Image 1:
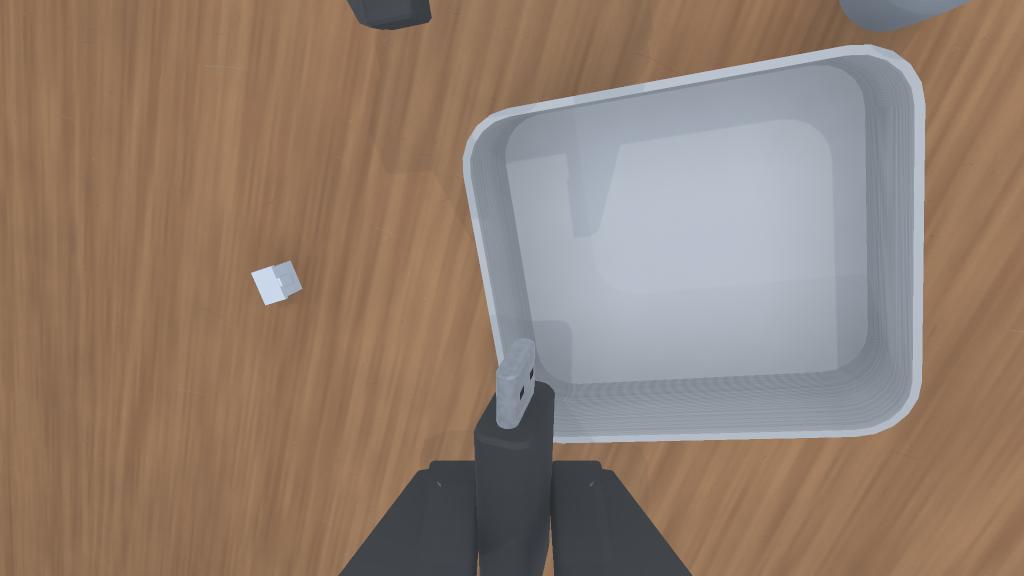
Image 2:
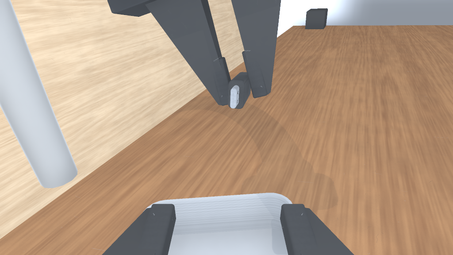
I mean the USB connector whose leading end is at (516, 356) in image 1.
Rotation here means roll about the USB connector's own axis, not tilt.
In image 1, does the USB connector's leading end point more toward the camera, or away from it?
Toward
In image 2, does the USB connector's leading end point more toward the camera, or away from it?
Toward
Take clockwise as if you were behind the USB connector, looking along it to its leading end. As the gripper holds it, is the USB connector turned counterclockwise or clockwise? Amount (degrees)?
Counterclockwise, 18°
